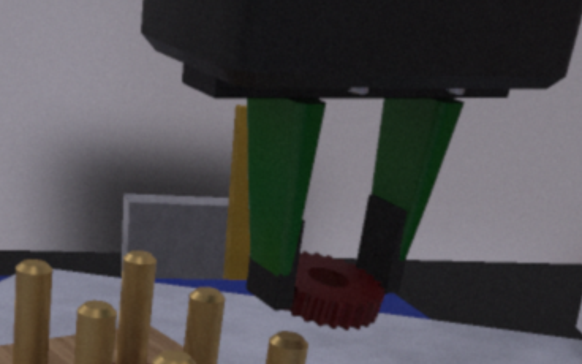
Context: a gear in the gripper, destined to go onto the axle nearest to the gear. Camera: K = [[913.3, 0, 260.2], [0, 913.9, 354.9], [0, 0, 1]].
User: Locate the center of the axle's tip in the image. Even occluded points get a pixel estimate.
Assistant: (289, 335)

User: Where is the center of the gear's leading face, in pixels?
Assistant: (321, 300)

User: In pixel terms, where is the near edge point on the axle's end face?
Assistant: (288, 340)

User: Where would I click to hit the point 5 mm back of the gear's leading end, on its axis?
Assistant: (325, 286)

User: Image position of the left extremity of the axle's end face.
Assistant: (276, 333)

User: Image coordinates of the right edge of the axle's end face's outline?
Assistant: (303, 338)

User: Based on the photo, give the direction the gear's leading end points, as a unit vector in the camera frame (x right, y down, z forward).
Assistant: [-0.24, 0.85, 0.47]

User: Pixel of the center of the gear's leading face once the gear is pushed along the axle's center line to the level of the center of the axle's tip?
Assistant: (316, 330)

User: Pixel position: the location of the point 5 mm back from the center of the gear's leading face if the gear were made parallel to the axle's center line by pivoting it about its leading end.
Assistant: (323, 285)

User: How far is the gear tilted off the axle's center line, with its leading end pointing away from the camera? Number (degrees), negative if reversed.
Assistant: 6

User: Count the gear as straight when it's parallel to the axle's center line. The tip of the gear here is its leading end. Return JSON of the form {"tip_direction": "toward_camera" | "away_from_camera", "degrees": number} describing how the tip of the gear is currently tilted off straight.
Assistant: {"tip_direction": "away_from_camera", "degrees": 6}

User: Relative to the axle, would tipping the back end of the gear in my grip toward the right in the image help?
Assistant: No

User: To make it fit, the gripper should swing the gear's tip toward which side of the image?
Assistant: Right

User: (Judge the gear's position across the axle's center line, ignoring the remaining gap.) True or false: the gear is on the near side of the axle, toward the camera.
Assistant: False

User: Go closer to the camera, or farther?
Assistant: Closer.
